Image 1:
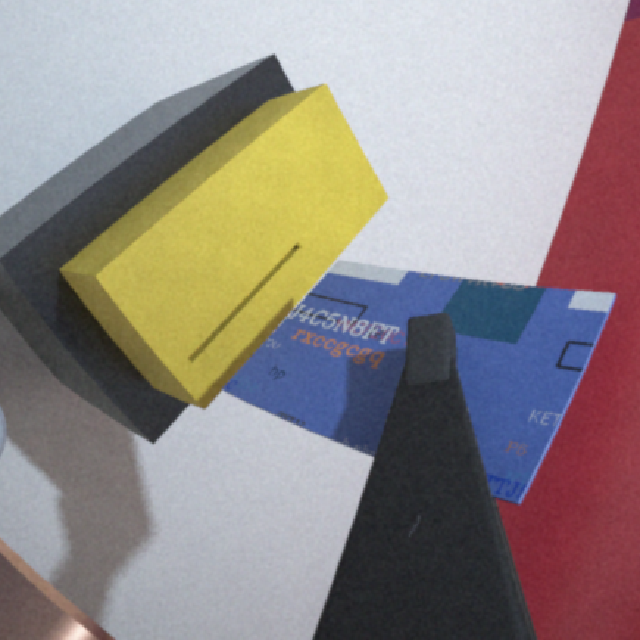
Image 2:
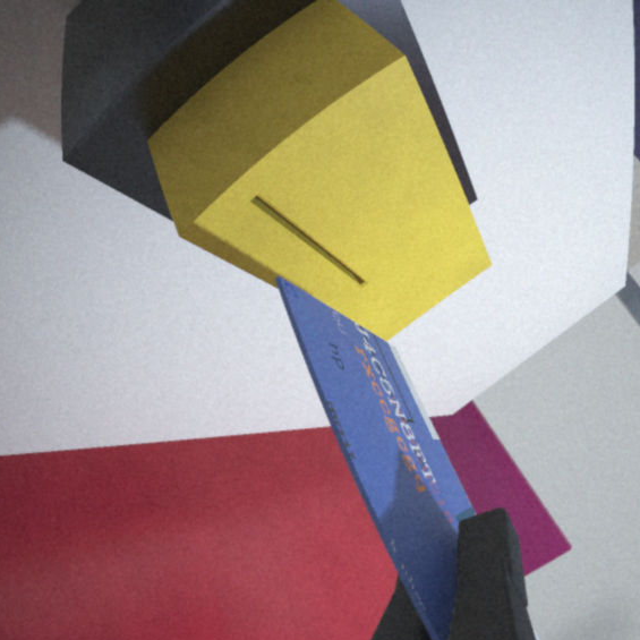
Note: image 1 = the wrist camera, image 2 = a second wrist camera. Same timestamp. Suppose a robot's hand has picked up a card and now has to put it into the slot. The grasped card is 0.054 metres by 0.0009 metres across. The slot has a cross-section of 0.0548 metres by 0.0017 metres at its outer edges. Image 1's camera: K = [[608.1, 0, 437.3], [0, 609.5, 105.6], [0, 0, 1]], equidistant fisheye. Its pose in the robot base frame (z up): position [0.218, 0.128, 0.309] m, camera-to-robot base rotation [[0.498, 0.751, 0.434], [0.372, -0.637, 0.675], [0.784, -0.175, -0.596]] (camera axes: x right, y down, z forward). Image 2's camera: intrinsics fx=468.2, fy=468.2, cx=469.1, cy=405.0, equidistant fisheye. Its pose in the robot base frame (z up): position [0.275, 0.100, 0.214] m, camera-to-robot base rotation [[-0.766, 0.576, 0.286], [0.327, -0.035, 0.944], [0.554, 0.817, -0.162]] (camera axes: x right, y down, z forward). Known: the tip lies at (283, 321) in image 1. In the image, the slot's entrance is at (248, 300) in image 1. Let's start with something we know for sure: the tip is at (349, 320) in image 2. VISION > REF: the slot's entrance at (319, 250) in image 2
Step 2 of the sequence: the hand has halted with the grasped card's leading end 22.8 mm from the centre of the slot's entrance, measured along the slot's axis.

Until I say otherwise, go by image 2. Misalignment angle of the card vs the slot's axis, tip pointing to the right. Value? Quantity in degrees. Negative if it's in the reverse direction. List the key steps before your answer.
Tip at (349, 320)
50 mm back along its center line: (453, 545)
If it were straight, that would be at (483, 528)
The difference has a component of 34.6 px to the left
At about 5.3 px/mm, that's 34.6 / 5.3 = 6.5 mm
Its tail end leans asin(6.5 / 50) = 7° that way, so its tip points to the right
=> +7
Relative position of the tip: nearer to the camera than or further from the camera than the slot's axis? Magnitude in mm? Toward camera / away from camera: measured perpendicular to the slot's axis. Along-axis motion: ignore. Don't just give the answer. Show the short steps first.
Image 2: tip at (349, 320), slot at (319, 250)
Image 1: tip at (283, 321), slot at (248, 300)
Let g be the gap along the axis, d the offset away from image 2's camera, and s the offset to the right in image 2
s ≈ -2.5 mm
In image 2 it looks 15.6 mm out along the axis: 0.82 g + 0.58 d + 0.01 s = 15.6
In image 1 it looks 4.9 mm across the axis (down is positive): -0.57 d - 0.82 s = 4.9
Solving: g = 22.6 mm, d = -5.0 mm
=> 5.0 mm nearer
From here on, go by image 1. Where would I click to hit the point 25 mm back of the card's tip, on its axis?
(348, 340)
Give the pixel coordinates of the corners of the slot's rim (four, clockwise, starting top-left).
(296, 245), (299, 249), (194, 361), (190, 357)
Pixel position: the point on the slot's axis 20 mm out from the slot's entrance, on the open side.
(286, 304)
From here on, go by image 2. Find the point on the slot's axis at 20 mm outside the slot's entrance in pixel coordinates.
(358, 312)
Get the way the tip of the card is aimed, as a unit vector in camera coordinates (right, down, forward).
[-0.44, -0.88, 0.18]
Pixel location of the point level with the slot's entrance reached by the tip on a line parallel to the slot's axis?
(303, 245)
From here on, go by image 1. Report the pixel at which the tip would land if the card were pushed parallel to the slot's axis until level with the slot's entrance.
(239, 315)
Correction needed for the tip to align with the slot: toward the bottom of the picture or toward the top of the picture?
Up
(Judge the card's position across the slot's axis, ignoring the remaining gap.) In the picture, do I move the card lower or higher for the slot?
Move it higher in the picture.
